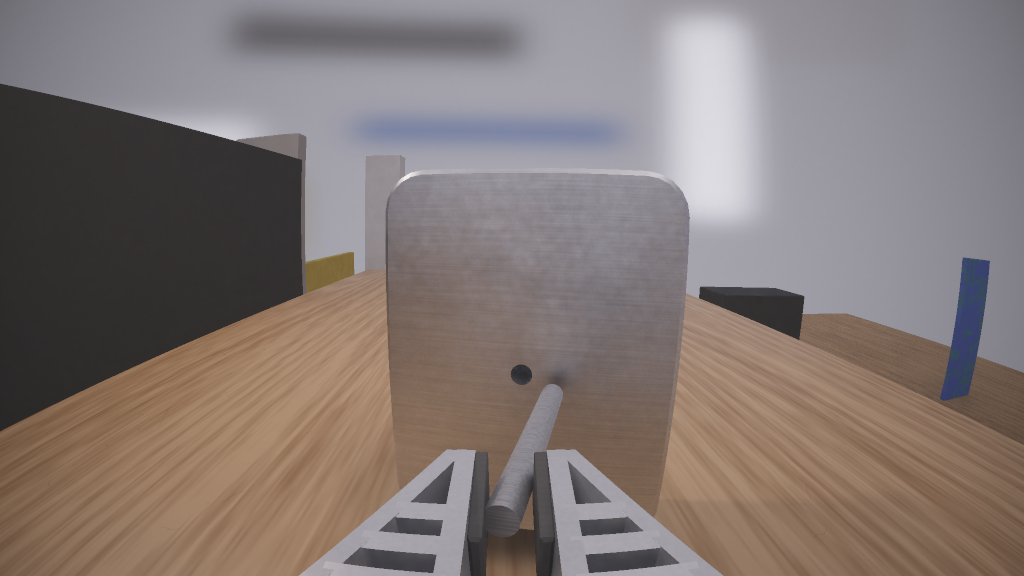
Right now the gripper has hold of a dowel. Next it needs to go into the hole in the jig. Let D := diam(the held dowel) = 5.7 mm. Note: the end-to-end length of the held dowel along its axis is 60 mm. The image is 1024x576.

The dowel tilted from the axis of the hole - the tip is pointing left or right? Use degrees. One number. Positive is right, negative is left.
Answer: +2

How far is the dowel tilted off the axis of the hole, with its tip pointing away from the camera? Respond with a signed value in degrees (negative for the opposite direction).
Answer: +2

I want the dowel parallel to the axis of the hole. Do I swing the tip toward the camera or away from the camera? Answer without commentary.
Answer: Toward

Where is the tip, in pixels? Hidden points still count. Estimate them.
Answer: (552, 394)

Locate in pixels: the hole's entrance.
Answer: (521, 374)

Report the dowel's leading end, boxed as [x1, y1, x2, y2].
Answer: [541, 384, 563, 404]

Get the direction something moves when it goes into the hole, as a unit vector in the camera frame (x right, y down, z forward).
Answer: [0.19, -0.14, 0.97]

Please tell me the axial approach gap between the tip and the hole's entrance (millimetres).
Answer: 5.6 mm

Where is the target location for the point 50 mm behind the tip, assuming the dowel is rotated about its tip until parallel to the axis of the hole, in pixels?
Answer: (519, 501)

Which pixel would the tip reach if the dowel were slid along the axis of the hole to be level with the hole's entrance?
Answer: (554, 387)

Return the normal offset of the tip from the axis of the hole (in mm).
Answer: 9.7 mm
